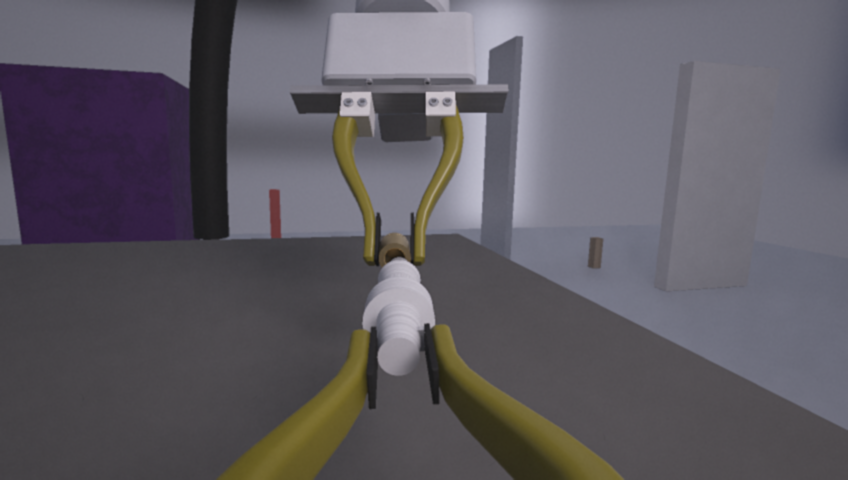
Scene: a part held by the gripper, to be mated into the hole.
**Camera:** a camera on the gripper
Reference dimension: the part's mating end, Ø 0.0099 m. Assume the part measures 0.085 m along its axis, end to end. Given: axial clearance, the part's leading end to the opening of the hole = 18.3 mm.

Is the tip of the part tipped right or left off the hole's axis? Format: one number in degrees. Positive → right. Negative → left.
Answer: 1

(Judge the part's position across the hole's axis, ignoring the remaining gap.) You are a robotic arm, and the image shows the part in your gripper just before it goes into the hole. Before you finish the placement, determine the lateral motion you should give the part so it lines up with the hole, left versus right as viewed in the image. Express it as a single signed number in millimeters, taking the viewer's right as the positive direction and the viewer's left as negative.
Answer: -2 mm

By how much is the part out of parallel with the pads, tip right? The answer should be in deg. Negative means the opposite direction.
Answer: 1

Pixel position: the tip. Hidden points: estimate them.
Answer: (399, 267)

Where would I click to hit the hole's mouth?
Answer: (394, 258)

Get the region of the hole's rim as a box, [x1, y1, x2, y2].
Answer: [384, 248, 405, 268]

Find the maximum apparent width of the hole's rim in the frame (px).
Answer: 21 px

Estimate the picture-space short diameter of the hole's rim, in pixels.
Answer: 20 px

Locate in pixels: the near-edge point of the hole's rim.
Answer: (394, 248)

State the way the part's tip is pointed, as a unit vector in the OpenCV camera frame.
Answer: [-0.05, -0.24, 0.97]

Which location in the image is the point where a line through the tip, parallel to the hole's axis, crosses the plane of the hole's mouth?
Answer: (398, 256)
